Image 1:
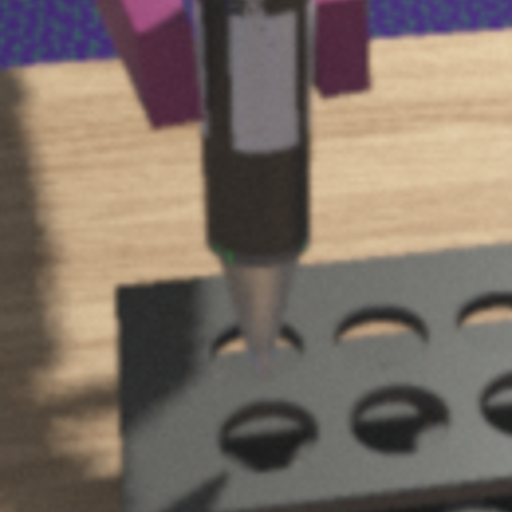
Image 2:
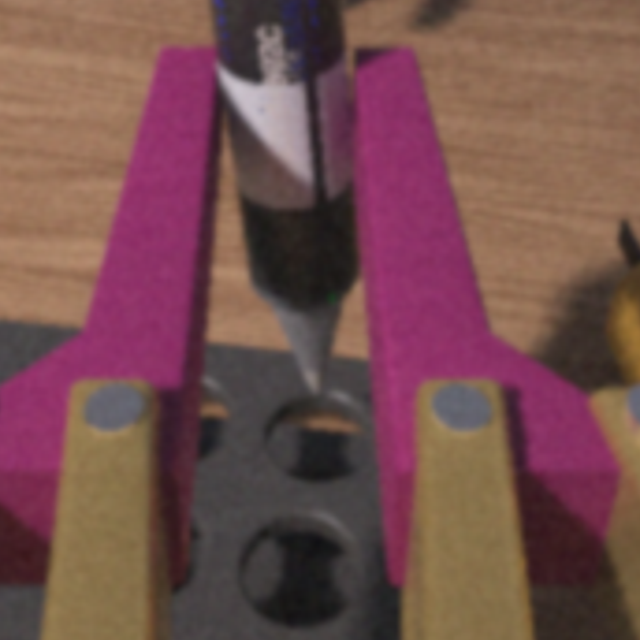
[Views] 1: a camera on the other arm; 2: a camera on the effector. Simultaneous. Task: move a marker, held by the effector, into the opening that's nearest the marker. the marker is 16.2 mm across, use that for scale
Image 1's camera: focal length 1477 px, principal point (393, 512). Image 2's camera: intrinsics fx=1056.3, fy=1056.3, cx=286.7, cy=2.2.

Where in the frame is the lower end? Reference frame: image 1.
(261, 378)
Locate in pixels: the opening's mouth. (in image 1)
(266, 434)
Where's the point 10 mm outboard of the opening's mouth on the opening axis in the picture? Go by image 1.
(261, 390)
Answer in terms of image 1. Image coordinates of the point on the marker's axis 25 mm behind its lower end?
(258, 246)
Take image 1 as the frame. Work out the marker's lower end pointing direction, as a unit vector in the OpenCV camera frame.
[-0.04, 0.75, 0.66]
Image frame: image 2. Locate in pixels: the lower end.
(317, 387)
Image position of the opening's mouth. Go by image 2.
(318, 434)
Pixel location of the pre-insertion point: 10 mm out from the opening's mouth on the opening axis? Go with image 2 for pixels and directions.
(319, 390)
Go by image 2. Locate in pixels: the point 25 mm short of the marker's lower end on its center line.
(305, 273)
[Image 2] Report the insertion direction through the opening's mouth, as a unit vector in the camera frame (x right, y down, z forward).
[0.00, 0.88, 0.48]
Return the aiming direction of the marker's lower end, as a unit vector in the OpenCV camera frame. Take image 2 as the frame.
[0.08, 0.84, 0.53]
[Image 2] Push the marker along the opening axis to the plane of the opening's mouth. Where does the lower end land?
(316, 438)
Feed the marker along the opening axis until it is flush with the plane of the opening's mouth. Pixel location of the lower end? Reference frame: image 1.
(267, 430)
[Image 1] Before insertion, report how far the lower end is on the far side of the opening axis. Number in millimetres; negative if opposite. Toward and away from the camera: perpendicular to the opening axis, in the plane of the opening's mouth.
0.9
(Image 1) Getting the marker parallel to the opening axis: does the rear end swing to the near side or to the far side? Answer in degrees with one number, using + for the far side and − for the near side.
-4
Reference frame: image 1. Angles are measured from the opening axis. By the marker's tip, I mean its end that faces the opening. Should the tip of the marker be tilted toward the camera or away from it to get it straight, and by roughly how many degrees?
Away from the camera, 4°
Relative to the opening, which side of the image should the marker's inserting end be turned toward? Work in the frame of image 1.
Right
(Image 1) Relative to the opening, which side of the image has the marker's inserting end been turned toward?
Left
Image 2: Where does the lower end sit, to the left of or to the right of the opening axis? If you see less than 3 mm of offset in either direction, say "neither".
neither
